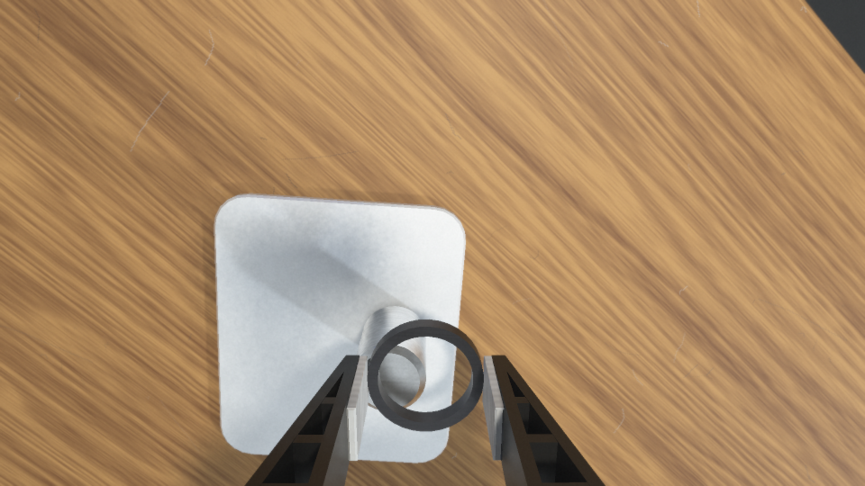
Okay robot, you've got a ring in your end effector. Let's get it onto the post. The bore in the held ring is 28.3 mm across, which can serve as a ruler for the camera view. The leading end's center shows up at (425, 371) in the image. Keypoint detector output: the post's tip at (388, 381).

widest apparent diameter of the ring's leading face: 113 px
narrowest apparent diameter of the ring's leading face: 101 px
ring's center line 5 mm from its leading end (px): (425, 379)
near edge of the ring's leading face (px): (429, 319)
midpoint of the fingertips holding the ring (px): (425, 378)
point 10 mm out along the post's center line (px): (386, 398)
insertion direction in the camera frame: [-0.01, -0.26, 0.96]
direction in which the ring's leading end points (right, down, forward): [-0.01, -0.26, 0.96]
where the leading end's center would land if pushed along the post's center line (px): (425, 365)
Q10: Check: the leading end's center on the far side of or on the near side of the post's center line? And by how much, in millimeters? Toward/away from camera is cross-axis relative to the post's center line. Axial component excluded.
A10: near side, 6.2 mm
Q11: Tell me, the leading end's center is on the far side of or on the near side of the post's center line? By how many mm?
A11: near side, 6.2 mm
